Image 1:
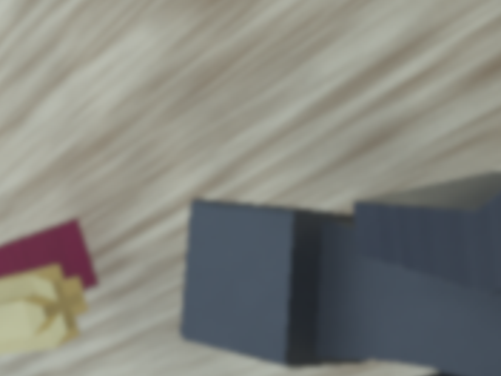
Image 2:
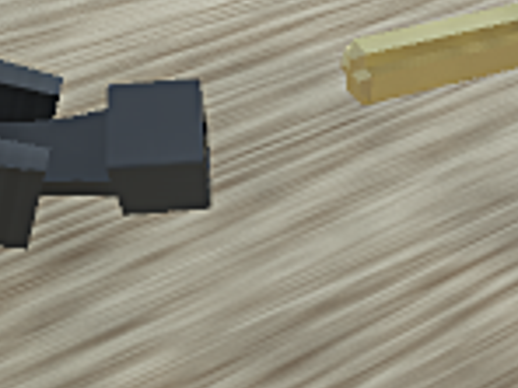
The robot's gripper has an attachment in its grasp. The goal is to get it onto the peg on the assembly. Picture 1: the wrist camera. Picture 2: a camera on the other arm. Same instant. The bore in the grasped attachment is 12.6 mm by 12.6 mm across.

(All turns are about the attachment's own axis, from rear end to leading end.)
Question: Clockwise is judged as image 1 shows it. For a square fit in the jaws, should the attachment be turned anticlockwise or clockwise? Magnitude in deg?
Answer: 17.1 degrees anticlockwise

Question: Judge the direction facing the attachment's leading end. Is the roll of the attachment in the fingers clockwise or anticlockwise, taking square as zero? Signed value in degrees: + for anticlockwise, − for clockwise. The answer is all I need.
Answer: 17.1

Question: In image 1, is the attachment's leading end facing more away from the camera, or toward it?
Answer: Away

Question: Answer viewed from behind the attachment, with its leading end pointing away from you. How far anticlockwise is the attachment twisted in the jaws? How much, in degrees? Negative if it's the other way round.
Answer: -17.1

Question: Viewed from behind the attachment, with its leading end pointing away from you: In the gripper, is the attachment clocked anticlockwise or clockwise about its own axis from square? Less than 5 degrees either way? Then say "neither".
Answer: Clockwise
